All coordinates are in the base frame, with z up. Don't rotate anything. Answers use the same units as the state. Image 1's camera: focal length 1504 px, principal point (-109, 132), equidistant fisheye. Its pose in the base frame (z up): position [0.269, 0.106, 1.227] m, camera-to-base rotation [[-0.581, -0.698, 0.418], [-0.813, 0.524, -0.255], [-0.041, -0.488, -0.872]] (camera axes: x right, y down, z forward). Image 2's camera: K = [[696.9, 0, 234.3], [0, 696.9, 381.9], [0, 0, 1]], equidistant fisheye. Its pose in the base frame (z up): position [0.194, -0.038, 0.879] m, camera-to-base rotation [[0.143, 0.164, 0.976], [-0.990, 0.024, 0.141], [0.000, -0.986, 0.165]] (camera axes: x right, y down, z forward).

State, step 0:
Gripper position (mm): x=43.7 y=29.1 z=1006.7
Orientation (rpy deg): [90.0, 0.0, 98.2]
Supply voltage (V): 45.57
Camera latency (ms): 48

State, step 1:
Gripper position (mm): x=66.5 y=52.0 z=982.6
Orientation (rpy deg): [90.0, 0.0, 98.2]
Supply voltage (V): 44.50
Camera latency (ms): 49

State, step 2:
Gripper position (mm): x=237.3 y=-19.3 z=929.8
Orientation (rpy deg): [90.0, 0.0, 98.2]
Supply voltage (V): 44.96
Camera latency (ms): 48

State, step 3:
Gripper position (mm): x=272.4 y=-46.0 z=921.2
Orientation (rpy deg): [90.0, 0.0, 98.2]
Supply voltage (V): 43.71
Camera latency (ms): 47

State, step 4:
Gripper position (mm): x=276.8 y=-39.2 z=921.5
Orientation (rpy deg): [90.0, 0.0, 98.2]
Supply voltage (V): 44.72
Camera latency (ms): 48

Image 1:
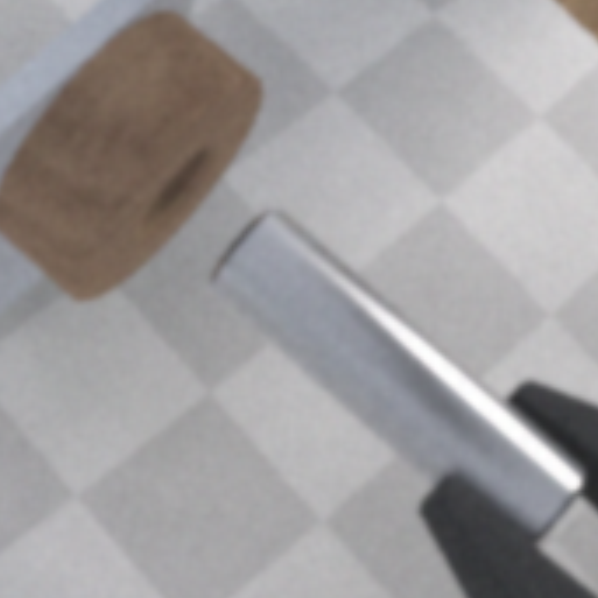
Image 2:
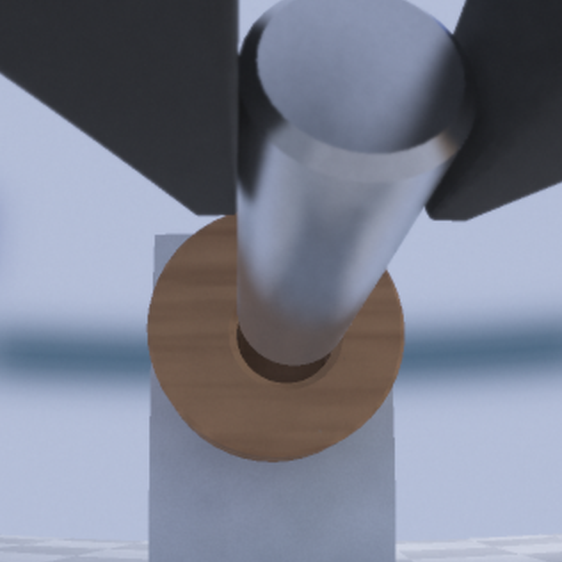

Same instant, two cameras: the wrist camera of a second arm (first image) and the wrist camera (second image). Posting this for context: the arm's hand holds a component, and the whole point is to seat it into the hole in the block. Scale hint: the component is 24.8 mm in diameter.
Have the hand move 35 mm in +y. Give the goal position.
x=276.8 y=-4.2 z=921.5

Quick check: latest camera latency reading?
48 ms
